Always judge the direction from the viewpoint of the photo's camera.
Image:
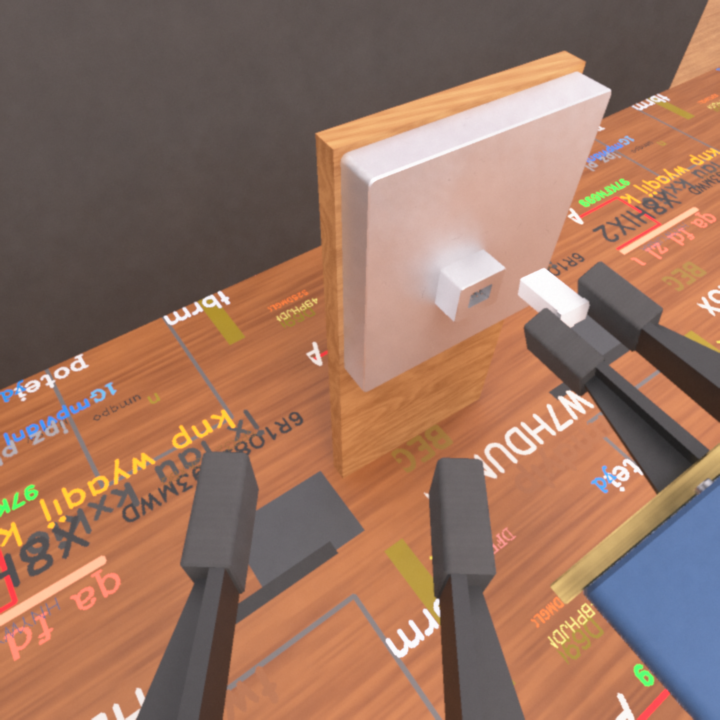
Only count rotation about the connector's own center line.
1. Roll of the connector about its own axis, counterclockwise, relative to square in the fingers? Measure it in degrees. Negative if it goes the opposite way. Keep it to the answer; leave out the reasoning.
-23
